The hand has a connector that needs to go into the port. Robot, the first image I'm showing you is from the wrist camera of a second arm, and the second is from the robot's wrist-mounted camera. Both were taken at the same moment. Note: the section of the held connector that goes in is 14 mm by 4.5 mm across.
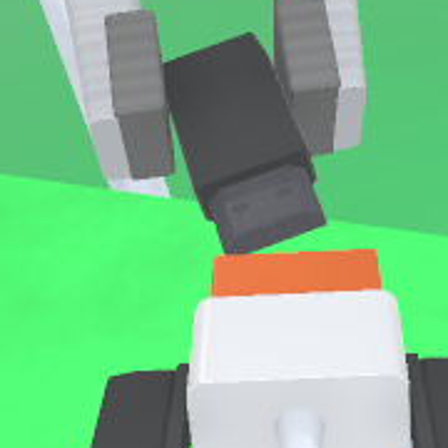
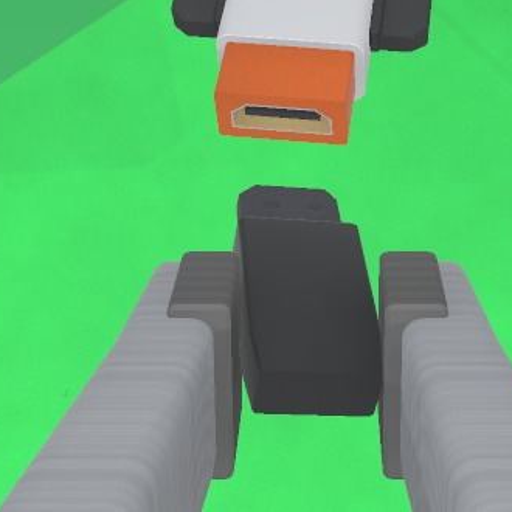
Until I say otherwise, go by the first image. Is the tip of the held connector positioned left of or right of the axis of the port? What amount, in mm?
2.8 mm left
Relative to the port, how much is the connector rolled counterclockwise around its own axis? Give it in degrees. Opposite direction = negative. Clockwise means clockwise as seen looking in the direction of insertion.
-12
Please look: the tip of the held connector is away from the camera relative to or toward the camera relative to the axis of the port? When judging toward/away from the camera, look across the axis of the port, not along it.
Away
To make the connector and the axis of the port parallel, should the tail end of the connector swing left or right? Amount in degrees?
15° right
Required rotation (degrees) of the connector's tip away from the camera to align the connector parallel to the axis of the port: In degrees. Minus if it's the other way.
-14
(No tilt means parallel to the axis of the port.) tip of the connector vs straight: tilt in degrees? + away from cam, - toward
+14°
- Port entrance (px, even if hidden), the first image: [296, 286]
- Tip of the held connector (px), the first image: [274, 233]
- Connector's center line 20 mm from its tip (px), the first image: [238, 133]
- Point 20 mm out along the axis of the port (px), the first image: [294, 198]
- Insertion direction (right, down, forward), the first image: [0.01, 0.44, -0.90]
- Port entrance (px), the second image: [281, 119]
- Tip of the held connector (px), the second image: [287, 198]
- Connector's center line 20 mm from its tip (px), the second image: [302, 297]
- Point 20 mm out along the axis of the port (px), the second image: [259, 230]
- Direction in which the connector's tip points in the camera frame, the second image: [-0.12, -0.57, 0.81]
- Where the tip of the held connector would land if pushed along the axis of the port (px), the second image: [300, 125]
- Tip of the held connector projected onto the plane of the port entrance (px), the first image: [273, 295]
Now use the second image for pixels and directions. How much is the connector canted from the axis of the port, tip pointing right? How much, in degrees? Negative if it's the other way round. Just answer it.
-12
